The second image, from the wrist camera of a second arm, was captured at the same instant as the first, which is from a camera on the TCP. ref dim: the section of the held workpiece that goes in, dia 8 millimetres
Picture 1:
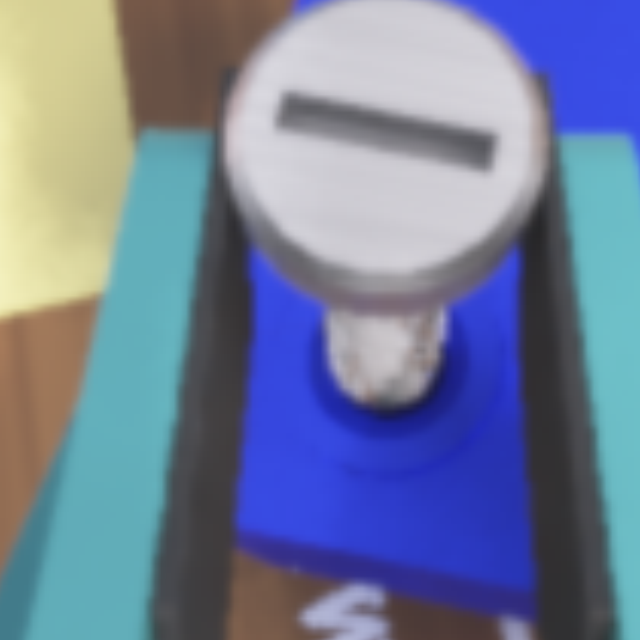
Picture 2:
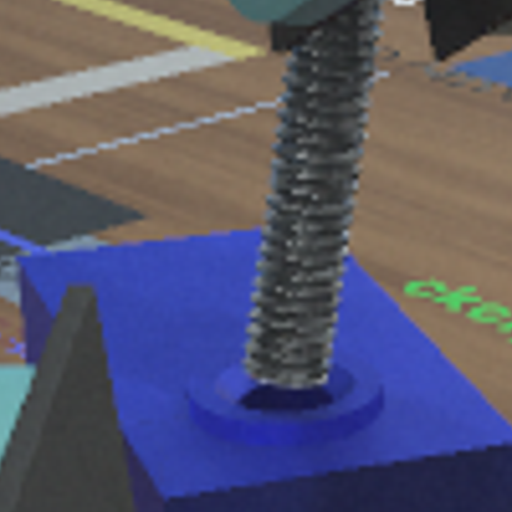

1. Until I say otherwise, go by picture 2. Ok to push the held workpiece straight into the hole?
No. Tilt the held workpiece's top 10 degrees left and 4 degrees closer to the camera, pivoting on its tip. Then guide it straight in.
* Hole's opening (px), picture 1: [387, 358]
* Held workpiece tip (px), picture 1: [384, 355]
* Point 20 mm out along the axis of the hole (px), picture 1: [332, 287]
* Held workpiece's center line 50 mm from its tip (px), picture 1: [386, 142]
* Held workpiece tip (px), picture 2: [284, 375]
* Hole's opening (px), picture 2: [285, 383]
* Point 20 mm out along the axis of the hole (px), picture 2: [277, 170]
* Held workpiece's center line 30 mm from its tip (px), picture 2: [333, 47]
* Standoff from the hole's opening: 1 mm
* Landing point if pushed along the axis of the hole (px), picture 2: [285, 383]
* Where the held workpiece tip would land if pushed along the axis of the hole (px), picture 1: [386, 358]

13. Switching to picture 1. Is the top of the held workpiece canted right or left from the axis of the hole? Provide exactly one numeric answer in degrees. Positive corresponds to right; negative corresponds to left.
10

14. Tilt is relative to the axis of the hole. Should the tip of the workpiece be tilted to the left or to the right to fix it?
The tip should be tilted to the right.
